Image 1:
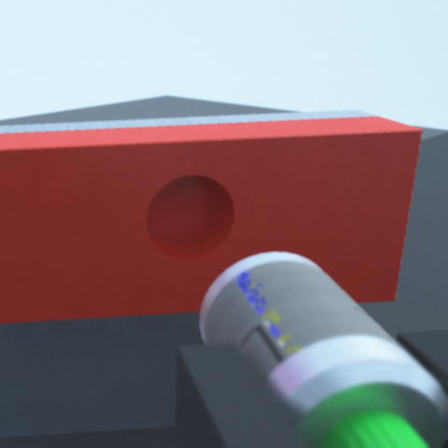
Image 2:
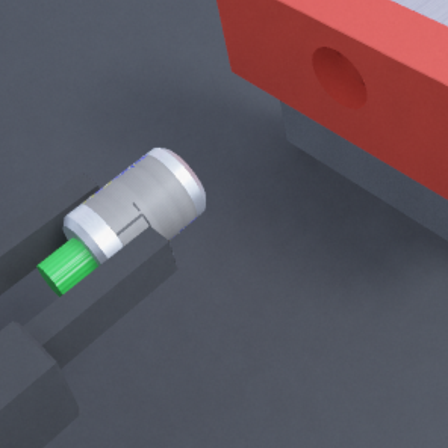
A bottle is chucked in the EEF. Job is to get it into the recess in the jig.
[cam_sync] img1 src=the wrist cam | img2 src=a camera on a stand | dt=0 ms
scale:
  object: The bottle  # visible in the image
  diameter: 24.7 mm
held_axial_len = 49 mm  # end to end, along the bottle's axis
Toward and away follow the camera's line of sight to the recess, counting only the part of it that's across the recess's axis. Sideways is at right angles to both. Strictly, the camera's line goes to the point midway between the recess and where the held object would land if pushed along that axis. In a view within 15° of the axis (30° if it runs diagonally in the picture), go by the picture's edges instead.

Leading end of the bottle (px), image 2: (183, 176)
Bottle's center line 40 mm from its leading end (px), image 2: (75, 262)
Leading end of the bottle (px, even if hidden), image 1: (262, 308)
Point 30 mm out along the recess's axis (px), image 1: (223, 257)
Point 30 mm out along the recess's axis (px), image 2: (278, 127)
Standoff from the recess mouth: 66.0 mm
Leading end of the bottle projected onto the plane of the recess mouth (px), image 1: (175, 202)
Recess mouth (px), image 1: (190, 218)
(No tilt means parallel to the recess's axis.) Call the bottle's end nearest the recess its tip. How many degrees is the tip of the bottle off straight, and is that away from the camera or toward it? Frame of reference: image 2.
2°, toward the camera
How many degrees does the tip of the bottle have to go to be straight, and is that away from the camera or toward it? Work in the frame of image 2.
2°, away from the camera
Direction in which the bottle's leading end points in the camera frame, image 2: [0.68, -0.53, 0.51]
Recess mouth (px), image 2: (339, 78)
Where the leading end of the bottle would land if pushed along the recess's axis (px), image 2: (328, 62)
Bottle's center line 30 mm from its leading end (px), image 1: (340, 415)
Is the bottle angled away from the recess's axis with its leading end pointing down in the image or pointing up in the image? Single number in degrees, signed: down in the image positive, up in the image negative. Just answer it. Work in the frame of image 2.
-1
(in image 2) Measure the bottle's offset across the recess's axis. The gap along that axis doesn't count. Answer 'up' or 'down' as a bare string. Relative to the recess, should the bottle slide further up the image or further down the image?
down
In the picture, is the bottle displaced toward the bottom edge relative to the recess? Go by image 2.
No
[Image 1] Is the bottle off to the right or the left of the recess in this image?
The left
